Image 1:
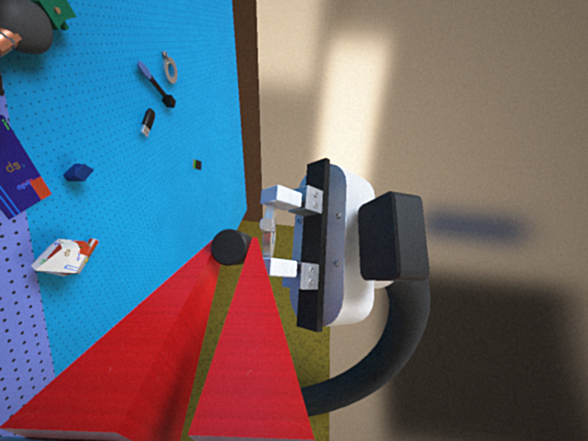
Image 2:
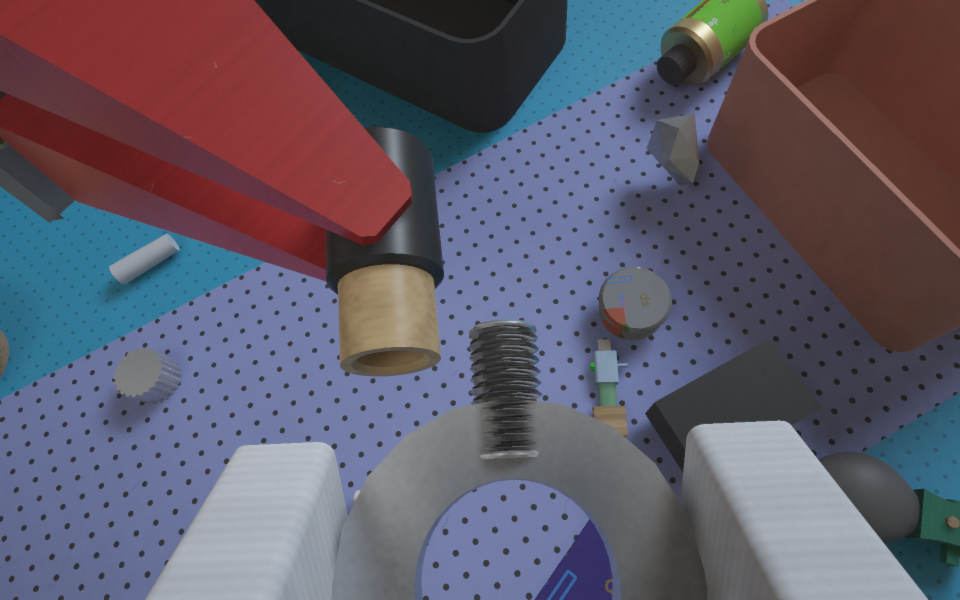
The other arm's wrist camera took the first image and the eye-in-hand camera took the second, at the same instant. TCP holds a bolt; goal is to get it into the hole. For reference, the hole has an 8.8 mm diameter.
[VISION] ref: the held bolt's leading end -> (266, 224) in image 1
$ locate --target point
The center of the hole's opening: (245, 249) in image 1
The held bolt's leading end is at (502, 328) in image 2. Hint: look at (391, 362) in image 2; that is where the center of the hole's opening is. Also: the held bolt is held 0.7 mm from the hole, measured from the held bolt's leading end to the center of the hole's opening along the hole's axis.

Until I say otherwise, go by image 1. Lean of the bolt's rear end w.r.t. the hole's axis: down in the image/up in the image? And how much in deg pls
down, 4°
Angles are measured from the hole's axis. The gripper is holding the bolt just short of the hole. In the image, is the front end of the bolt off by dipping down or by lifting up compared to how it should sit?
up
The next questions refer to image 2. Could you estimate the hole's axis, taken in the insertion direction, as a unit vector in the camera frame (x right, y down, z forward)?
[-0.11, -0.92, 0.37]
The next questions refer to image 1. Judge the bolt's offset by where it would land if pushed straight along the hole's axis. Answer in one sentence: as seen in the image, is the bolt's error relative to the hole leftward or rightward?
Its error is rightward.
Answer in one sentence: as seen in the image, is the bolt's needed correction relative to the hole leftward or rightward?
Its needed correction is leftward.
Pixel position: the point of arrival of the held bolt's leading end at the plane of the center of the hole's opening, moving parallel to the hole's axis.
(265, 223)
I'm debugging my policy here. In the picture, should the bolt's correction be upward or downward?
Downward
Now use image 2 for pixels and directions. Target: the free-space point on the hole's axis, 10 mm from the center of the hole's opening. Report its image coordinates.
(395, 439)
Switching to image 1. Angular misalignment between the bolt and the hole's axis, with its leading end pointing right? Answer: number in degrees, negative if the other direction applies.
+3
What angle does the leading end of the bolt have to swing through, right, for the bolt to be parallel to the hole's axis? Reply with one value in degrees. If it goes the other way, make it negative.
-3
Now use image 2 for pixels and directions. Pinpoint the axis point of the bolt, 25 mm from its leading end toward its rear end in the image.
(515, 568)
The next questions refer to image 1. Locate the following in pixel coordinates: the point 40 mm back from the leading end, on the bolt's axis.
(271, 234)
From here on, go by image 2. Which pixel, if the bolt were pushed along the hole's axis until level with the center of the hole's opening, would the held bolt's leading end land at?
(501, 322)
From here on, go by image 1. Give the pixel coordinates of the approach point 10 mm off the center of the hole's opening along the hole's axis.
(249, 249)
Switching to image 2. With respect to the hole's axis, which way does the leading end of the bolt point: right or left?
right
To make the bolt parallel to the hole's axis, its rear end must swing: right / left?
right
